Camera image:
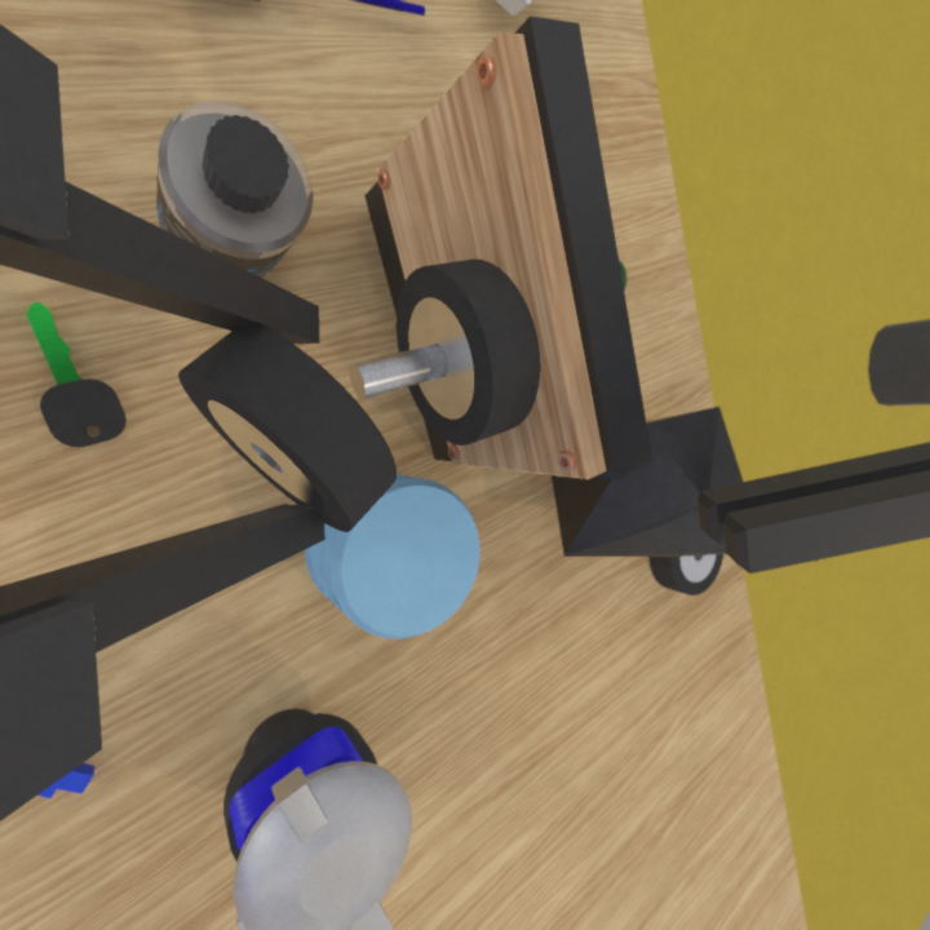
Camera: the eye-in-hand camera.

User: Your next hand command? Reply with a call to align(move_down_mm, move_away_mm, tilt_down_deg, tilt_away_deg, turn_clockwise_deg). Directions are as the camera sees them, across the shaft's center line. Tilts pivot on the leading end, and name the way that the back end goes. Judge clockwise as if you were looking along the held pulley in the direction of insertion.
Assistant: align(-4.9, 4.8, -26, 4, 0)
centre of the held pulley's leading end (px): (317, 411)
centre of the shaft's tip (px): (357, 381)
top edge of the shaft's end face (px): (351, 363)
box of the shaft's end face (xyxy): [349, 363, 365, 398]
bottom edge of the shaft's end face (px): (362, 398)
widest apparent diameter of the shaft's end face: 37 px
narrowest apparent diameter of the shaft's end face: 12 px
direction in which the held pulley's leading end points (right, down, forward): [0.59, -0.70, 0.40]
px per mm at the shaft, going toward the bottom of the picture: 3.7
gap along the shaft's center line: 14.1 mm
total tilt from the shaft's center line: 26°
